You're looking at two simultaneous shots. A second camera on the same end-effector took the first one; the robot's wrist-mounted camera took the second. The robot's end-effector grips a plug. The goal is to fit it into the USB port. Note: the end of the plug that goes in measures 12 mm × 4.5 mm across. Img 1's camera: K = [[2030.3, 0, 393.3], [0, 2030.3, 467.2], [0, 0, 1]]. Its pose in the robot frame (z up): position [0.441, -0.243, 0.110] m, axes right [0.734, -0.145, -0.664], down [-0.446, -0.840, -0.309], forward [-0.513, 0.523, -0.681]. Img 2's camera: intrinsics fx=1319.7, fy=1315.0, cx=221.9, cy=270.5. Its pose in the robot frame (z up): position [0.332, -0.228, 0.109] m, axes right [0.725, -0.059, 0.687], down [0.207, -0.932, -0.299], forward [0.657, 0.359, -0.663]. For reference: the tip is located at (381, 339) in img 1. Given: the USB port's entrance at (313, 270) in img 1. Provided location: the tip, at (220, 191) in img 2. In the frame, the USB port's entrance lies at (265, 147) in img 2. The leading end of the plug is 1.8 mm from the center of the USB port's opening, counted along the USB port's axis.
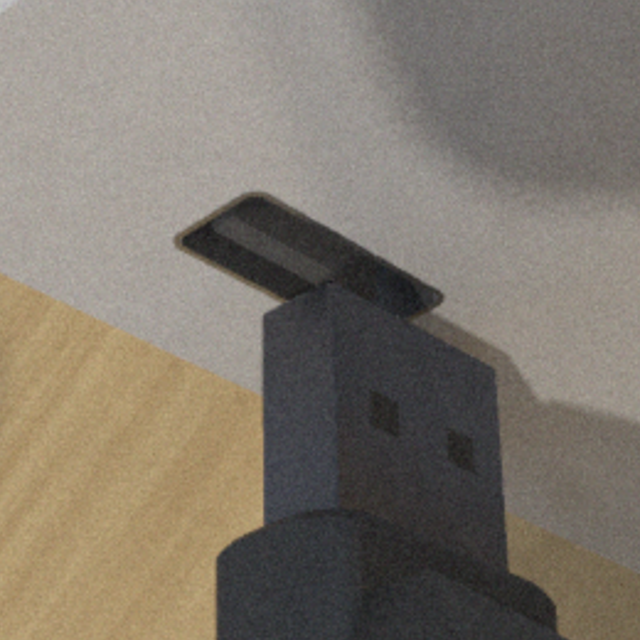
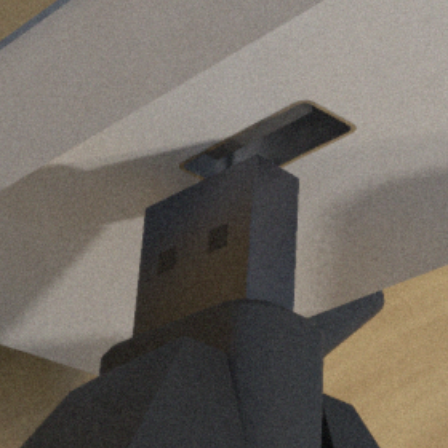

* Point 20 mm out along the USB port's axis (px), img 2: (264, 413)
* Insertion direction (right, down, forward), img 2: [0.02, -0.91, 0.42]
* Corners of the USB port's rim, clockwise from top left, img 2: (180, 166), (304, 100), (355, 128), (230, 189)
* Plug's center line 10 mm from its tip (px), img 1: (389, 533)
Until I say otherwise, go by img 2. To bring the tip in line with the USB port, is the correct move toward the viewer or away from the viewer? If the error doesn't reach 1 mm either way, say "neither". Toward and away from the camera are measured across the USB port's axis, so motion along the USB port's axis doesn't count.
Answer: Toward
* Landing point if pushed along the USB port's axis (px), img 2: (220, 169)
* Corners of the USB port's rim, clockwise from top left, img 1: (174, 241), (255, 191), (442, 298), (364, 339)
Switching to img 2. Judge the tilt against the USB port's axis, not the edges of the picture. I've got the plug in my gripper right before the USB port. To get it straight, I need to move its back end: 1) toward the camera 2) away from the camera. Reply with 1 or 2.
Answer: 2
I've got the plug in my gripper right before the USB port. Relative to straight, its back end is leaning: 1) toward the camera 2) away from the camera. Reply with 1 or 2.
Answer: 1
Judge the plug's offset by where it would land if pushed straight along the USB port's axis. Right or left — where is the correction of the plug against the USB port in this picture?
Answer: Right
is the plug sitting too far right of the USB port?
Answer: no
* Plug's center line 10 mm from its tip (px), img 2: (211, 315)
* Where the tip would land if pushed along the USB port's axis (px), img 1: (379, 306)
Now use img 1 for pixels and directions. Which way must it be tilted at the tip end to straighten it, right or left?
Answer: left
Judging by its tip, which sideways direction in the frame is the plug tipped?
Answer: Right
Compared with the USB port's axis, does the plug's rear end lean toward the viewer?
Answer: No
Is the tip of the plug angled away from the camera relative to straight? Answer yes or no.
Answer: no
